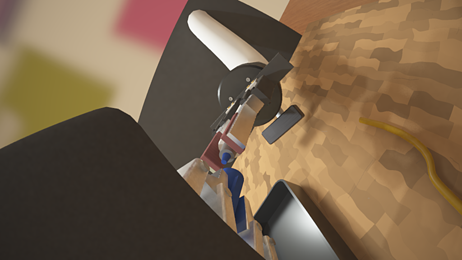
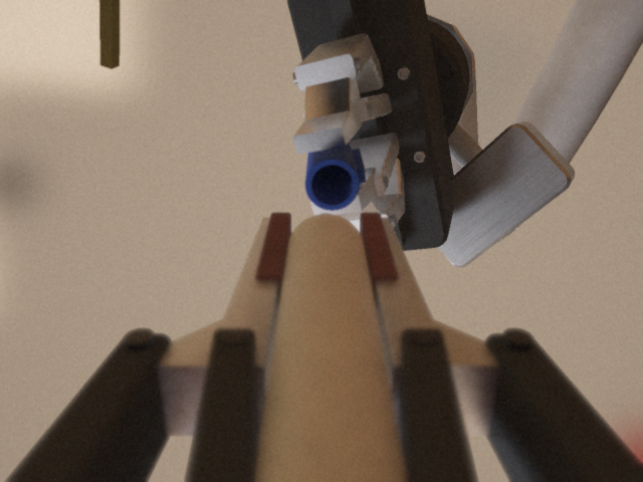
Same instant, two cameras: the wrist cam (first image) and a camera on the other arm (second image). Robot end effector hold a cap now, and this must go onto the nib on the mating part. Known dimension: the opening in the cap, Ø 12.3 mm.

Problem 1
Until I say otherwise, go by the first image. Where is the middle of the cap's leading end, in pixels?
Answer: (231, 177)
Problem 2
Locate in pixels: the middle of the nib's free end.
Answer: (223, 162)
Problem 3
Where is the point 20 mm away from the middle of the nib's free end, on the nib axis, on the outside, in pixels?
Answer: (214, 182)
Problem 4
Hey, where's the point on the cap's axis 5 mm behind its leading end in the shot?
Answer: (229, 183)
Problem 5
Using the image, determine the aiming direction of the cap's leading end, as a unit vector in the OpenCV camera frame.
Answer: [0.25, -0.43, 0.87]
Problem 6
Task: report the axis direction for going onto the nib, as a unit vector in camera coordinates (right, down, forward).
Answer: [0.25, -0.43, 0.87]
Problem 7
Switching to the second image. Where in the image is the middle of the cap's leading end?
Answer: (332, 185)
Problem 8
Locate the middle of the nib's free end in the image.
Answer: (325, 222)
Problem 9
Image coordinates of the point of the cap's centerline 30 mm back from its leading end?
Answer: (330, 159)
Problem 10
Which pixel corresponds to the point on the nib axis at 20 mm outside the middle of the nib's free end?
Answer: (325, 200)
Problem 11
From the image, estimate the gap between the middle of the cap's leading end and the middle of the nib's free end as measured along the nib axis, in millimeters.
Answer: 9.9 mm
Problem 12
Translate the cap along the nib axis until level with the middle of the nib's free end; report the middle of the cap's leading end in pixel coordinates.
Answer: (332, 195)
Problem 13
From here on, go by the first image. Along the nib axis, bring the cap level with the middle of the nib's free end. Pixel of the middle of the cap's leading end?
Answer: (234, 167)
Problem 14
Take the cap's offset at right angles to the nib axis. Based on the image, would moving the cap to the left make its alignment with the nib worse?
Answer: No
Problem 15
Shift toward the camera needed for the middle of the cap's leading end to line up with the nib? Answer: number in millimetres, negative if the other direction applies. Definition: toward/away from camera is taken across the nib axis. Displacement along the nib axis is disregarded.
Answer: 1.1
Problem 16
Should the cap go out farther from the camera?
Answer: No
